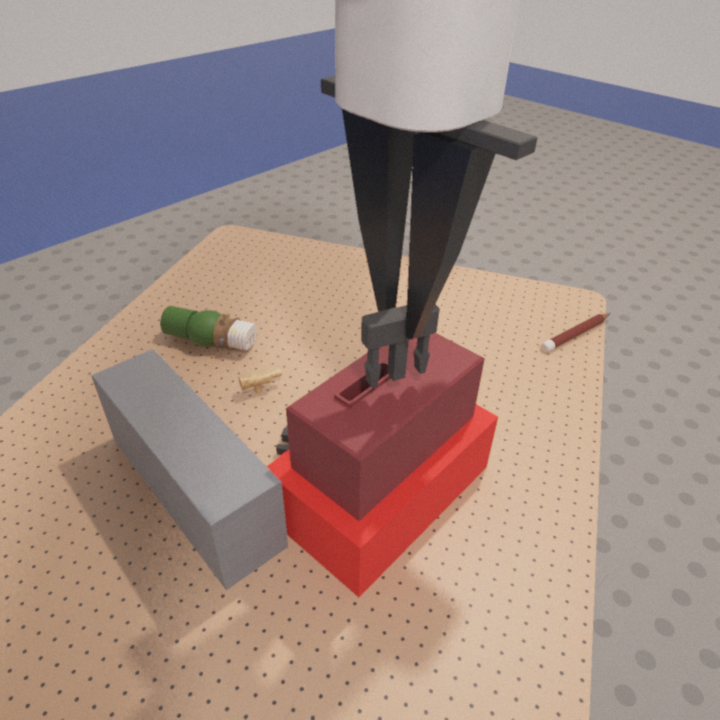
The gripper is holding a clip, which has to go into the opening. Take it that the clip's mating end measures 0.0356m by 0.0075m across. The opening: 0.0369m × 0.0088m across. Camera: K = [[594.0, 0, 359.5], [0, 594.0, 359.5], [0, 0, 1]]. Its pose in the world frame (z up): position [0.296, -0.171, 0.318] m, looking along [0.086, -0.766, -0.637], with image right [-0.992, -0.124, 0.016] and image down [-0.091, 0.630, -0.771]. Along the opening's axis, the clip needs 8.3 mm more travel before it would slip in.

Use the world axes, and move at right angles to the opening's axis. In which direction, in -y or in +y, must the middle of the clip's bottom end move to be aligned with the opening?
-y
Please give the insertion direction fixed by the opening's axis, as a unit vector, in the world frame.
[0.00, 0.00, -1.00]
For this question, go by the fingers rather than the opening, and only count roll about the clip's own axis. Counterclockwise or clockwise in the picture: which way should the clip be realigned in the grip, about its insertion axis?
counterclockwise
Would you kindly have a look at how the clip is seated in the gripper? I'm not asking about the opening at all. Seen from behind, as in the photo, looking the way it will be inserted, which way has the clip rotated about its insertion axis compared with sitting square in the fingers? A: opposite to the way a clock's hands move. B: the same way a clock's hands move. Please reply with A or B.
B
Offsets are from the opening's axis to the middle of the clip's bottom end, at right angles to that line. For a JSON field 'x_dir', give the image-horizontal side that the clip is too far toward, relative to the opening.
right
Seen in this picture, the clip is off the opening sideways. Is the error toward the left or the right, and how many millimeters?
Toward the right, 15.5 mm
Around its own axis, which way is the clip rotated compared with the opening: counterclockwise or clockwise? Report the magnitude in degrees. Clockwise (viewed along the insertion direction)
24 degrees clockwise
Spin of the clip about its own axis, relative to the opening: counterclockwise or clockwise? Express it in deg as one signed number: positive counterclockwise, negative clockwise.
-24
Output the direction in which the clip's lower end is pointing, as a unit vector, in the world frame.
[0.00, 0.00, -1.00]
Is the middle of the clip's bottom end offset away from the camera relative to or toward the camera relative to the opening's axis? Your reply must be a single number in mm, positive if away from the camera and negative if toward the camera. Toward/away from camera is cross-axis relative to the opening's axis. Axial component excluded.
-4.0
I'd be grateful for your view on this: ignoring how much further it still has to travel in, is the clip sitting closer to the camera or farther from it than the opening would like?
closer
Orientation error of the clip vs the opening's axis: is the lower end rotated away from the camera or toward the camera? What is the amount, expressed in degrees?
0 degrees
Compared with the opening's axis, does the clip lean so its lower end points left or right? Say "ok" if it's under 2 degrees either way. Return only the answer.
ok
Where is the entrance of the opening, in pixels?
(367, 381)
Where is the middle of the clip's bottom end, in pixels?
(396, 376)
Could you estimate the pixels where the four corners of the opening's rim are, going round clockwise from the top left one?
(337, 394), (383, 362), (394, 368), (349, 401)
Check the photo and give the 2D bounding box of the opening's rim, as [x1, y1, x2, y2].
[337, 362, 394, 401]
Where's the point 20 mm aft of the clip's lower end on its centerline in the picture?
(398, 346)
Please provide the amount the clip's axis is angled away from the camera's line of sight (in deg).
49
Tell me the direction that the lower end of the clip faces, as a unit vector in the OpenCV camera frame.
[-0.02, 0.77, 0.64]
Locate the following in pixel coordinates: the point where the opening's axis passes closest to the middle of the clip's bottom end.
(367, 369)
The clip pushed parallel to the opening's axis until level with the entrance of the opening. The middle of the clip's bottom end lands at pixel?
(395, 387)
